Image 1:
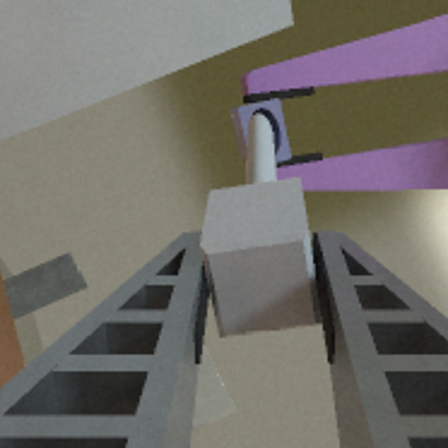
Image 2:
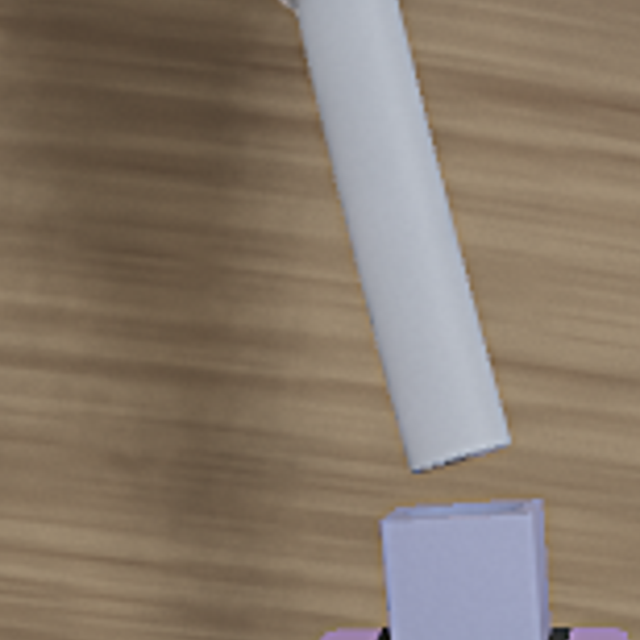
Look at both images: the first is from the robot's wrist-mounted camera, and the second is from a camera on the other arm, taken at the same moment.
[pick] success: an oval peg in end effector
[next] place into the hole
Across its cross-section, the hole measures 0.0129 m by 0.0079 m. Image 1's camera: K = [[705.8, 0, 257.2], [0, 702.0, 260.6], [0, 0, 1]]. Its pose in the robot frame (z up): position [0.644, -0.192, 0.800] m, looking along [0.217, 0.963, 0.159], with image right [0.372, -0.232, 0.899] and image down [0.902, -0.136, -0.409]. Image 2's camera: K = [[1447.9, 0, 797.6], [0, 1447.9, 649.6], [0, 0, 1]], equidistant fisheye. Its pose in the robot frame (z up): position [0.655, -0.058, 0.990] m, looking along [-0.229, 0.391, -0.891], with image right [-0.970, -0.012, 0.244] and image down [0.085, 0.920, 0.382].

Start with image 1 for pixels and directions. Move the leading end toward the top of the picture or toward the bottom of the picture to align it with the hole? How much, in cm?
Up, 0.05 cm

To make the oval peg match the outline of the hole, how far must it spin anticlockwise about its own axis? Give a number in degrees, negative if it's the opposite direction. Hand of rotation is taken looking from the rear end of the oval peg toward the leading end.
3

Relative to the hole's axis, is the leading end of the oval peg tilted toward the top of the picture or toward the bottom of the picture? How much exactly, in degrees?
Up, 15°

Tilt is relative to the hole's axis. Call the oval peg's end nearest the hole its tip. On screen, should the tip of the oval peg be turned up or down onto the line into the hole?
down

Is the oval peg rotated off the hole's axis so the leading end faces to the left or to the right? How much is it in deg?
Right, 5°

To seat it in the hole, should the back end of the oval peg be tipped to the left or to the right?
right

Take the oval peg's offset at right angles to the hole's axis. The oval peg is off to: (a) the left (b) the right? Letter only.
a

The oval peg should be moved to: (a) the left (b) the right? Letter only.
b

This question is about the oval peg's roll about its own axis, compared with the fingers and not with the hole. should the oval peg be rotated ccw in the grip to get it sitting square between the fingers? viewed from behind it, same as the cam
no

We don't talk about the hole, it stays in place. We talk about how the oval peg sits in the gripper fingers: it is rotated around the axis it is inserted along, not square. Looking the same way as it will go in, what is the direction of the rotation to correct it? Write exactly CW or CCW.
CW
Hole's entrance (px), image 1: [265, 133]
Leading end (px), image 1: [260, 135]
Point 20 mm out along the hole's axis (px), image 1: [273, 135]
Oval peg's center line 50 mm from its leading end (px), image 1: [261, 209]
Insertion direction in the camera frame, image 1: [-0.08, -0.20, 0.98]
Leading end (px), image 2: [461, 459]
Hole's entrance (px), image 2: [463, 510]
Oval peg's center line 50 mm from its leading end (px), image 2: [351, 26]
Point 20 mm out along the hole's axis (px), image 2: [452, 319]
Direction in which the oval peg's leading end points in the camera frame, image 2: [0.26, 0.96, 0.12]
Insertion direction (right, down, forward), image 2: [0.03, 0.97, 0.24]
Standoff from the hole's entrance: 0.52 cm
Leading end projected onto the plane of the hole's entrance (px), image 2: [464, 508]
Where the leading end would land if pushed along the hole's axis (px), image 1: [258, 135]
